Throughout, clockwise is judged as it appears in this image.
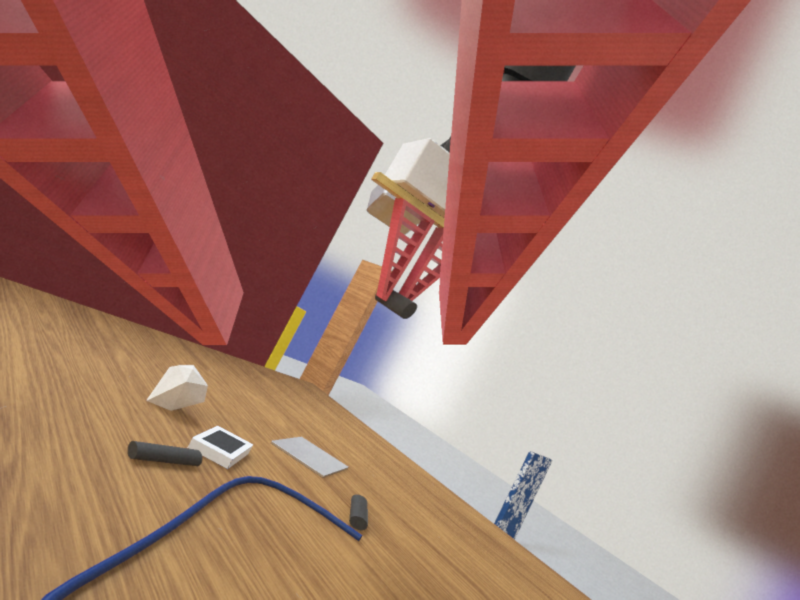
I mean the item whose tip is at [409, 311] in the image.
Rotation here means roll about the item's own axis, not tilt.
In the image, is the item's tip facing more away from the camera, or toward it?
toward
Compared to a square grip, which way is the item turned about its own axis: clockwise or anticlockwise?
clockwise
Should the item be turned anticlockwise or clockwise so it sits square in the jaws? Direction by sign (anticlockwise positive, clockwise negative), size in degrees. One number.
+19
